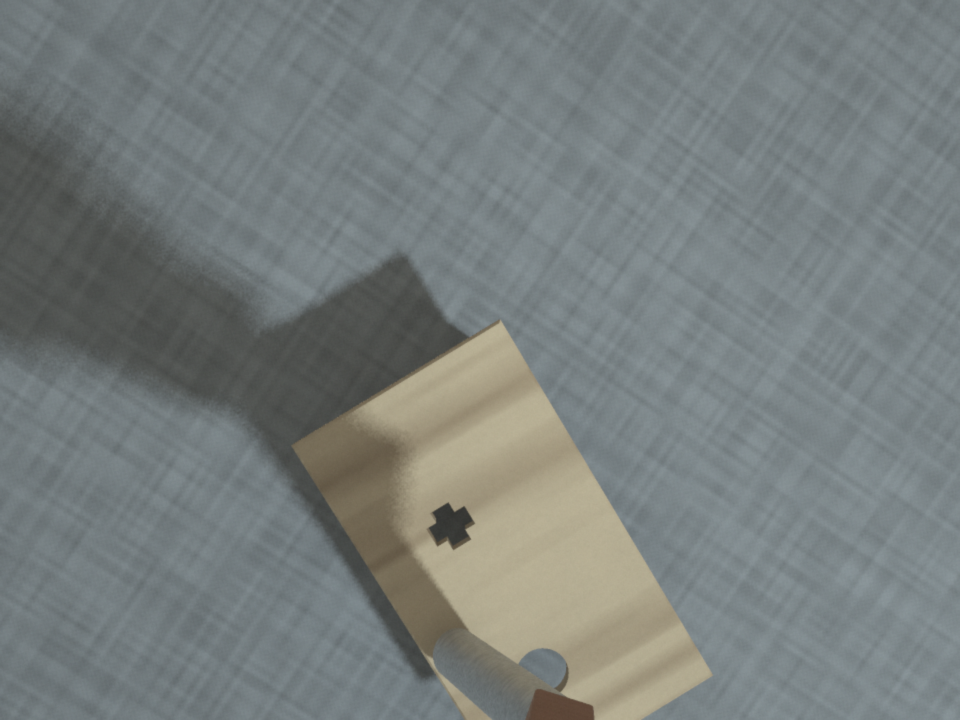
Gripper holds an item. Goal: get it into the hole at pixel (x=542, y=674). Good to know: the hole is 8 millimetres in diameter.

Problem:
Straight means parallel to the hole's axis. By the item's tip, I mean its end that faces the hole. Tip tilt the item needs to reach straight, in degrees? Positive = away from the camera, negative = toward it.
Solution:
-5°
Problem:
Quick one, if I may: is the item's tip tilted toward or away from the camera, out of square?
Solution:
Away
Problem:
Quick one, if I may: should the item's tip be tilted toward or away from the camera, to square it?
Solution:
Toward
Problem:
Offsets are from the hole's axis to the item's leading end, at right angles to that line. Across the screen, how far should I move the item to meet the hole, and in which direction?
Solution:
12.4 mm to the right
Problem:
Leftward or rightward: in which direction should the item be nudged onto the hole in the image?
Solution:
Rightward
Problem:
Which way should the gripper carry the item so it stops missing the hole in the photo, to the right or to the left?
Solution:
It should carry it to the right.
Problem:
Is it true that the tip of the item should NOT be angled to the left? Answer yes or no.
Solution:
yes
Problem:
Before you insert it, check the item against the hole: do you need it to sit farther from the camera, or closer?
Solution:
Farther
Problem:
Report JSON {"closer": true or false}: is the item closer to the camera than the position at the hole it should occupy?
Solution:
{"closer": true}
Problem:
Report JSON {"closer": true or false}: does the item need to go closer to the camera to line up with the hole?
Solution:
{"closer": false}
